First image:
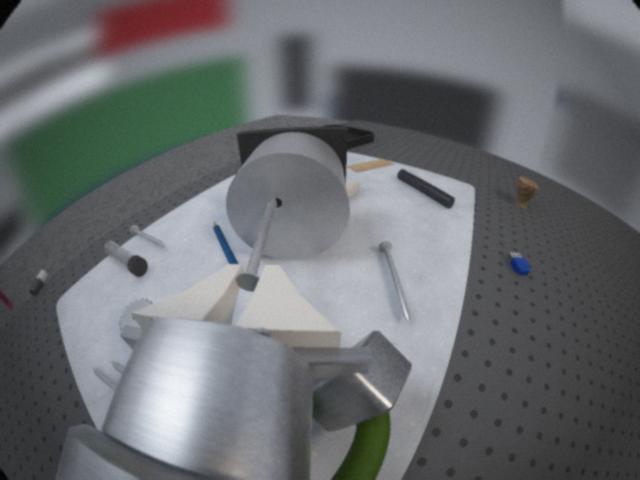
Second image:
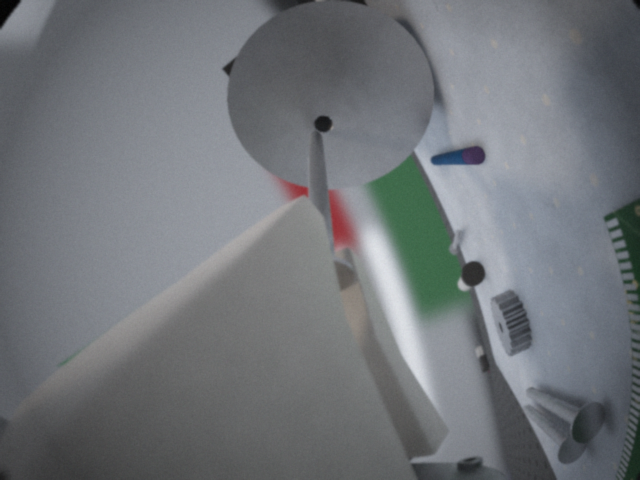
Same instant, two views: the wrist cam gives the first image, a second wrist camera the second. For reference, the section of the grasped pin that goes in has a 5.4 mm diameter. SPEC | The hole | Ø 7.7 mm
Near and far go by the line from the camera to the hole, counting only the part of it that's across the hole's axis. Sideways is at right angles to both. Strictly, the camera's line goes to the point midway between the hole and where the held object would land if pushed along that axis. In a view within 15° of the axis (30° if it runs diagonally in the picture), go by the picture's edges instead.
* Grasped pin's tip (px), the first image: (274,197)
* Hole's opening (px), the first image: (276,203)
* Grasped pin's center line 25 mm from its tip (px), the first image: (267,218)
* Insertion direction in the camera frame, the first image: [-0.01, -0.65, 0.76]
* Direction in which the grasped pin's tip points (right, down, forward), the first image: [-0.01, -0.65, 0.76]
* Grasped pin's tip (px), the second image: (315,130)
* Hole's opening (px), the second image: (323,124)
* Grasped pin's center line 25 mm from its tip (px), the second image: (316,156)
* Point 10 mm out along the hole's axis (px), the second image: (324,132)
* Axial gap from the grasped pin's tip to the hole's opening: 0.2 mm
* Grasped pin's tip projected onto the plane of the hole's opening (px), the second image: (315,130)
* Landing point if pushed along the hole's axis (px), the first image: (274,197)
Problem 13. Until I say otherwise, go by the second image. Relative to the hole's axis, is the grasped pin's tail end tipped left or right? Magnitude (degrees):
0°
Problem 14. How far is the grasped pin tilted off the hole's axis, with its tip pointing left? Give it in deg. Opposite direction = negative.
0
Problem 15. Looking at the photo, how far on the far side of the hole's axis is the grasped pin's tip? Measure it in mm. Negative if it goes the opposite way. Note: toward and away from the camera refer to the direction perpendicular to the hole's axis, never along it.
+2.7
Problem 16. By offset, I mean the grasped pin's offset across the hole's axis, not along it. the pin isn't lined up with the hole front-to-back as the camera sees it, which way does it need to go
forward, toward the camera
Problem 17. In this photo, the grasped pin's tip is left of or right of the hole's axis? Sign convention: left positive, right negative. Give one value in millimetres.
+3.7
